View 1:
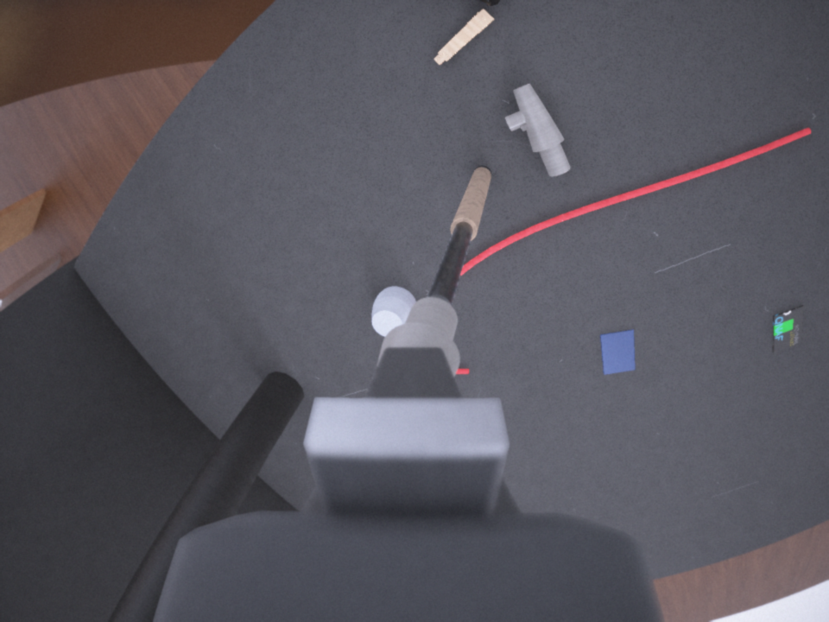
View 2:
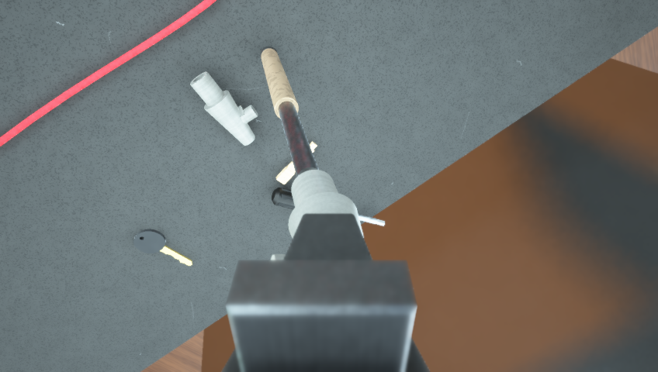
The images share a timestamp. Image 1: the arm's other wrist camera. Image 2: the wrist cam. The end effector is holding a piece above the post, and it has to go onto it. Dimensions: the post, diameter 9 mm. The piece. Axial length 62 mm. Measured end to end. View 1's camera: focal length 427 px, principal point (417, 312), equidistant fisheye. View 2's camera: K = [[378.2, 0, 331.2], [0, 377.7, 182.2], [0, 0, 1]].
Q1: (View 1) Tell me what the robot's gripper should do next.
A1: It's lined up and straight, so slide it straight on.
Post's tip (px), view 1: (437, 306)
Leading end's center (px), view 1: (433, 317)
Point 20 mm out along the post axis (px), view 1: (425, 341)
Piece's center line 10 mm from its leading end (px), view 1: (427, 335)
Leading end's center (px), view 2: (312, 187)
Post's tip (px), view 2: (309, 177)
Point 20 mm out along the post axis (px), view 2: (319, 208)
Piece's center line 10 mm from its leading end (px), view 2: (317, 203)
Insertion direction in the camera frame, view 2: [-0.22, -0.54, 0.82]
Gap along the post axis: 7.1 mm
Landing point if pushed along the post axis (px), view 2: (309, 177)
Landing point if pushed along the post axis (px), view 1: (437, 306)
